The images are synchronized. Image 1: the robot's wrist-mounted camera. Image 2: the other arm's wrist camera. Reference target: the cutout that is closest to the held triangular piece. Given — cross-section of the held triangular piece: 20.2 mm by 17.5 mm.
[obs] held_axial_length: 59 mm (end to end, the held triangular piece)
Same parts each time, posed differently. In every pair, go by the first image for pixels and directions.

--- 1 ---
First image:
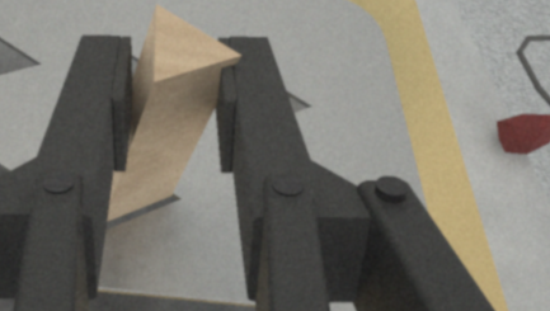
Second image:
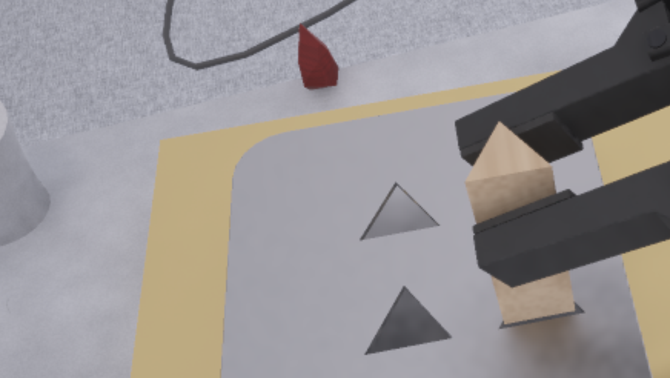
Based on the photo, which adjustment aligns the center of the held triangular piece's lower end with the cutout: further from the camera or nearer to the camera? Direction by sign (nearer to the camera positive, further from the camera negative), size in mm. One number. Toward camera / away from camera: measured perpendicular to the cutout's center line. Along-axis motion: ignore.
0.4
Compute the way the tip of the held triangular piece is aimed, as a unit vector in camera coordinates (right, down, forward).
[-0.23, 0.61, 0.76]

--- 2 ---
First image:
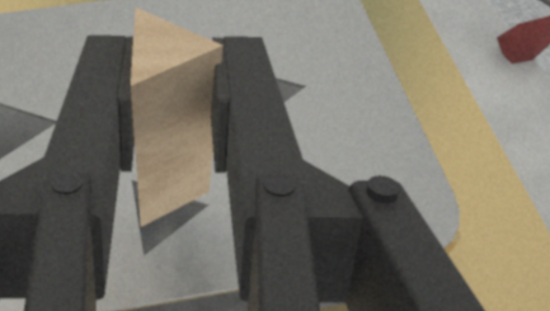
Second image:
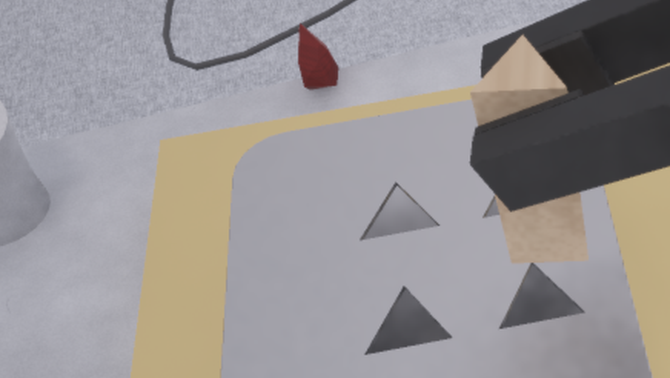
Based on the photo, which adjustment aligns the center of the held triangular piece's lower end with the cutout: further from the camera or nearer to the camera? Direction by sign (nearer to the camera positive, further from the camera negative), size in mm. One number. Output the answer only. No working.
-6.1
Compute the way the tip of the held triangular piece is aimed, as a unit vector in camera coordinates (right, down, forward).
[0.00, 0.62, 0.78]

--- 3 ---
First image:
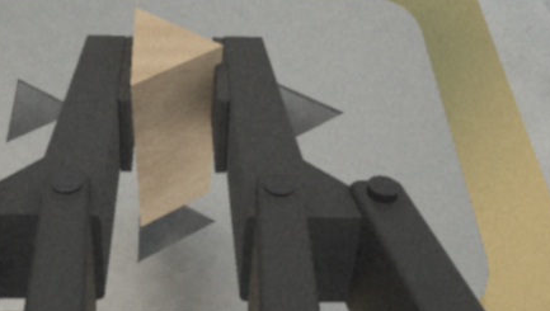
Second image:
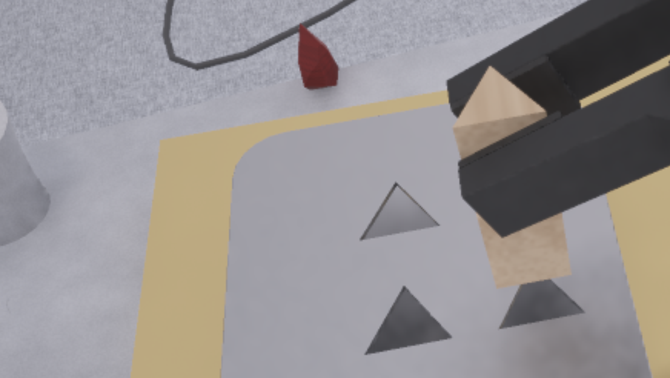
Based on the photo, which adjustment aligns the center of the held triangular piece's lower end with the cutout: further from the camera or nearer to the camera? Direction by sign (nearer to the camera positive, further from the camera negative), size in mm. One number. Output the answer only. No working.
0.0
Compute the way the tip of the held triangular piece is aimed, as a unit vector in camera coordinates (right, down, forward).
[0.00, 0.62, 0.78]
